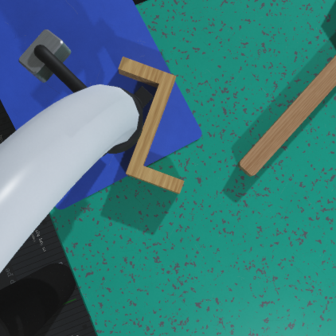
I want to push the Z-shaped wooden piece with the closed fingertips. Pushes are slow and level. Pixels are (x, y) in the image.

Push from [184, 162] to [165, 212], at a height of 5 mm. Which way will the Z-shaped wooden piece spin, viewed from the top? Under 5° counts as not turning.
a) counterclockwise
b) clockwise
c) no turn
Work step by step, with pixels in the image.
In the image, it goes mostly down.
The center of mass is at [151, 126].
The push's line passes right of the center of mass.
Pushing down, right of the center of mass, turns it clockwise.
Answer: b
